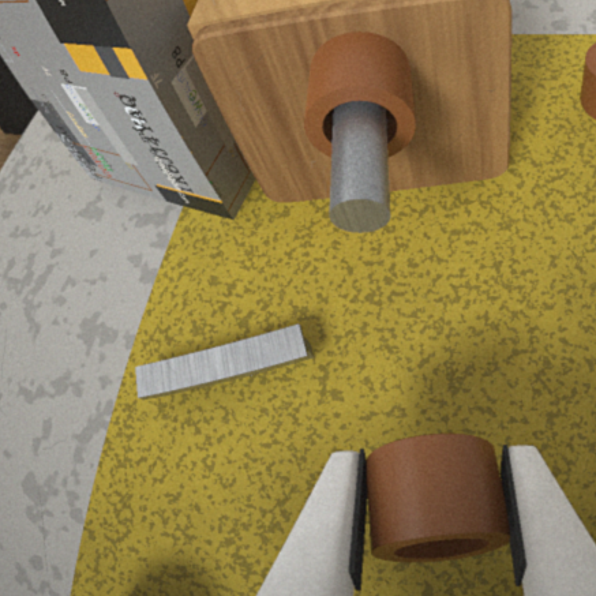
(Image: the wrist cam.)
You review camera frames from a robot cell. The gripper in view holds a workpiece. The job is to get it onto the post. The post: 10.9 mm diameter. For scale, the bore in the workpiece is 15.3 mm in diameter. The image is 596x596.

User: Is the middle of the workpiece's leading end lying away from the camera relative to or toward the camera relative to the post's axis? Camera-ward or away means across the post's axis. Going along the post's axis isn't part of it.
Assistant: Away

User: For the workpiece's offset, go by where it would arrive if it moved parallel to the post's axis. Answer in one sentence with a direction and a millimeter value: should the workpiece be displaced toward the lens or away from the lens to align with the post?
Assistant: It should be displaced 20.2 mm toward the lens.

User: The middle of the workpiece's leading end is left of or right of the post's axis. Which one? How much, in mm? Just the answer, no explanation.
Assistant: Right, 9.8 mm

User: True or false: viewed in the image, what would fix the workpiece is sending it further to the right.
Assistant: False

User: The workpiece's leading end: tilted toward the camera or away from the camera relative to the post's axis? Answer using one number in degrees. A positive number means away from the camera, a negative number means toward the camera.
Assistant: 14

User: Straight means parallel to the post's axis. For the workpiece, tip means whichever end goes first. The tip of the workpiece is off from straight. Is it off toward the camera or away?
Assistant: away

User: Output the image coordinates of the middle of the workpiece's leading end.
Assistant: (430, 458)

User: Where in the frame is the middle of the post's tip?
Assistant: (360, 216)

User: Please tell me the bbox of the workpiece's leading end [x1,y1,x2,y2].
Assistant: [366, 432, 494, 478]

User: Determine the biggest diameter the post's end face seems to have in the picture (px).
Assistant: 61 px

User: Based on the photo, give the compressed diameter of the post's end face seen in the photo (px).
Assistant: 34 px

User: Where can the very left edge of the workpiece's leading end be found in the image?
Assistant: (366, 462)

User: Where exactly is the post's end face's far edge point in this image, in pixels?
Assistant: (362, 232)

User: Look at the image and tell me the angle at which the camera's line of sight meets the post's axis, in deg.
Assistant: 56 degrees

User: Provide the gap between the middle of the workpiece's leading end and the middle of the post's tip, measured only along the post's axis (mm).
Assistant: 39.5 mm

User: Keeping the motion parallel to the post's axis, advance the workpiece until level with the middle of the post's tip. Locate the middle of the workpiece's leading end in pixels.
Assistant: (414, 268)

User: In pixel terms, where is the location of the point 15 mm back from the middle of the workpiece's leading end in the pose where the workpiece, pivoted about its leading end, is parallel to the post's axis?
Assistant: (438, 538)
